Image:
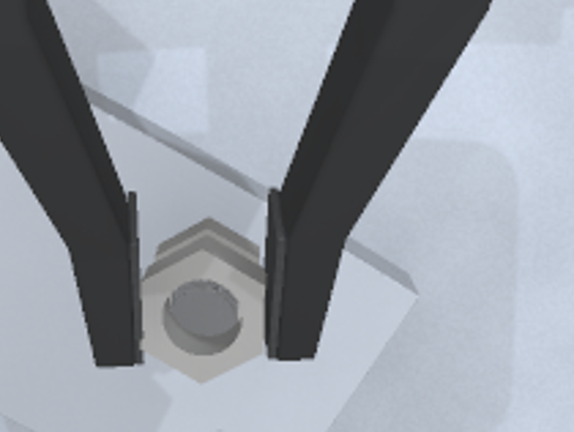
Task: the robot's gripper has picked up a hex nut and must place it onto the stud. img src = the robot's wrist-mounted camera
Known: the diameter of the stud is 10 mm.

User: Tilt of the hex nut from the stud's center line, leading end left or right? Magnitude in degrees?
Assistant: 2.4° right

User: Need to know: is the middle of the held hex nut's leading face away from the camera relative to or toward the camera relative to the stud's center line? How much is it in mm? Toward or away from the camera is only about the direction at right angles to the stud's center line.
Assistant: 3.9 mm toward

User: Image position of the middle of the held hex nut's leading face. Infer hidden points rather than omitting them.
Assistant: (207, 299)

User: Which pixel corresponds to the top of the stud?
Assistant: (202, 321)

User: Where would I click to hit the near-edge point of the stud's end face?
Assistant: (206, 288)

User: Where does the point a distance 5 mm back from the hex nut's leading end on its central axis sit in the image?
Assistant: (204, 310)

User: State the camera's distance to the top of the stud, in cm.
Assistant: 16.8 cm

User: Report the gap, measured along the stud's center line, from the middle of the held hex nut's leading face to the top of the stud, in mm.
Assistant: 2.2

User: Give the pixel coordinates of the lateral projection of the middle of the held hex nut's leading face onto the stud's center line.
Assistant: (202, 326)

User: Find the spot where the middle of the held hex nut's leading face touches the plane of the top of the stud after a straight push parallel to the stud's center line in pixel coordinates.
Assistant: (207, 295)
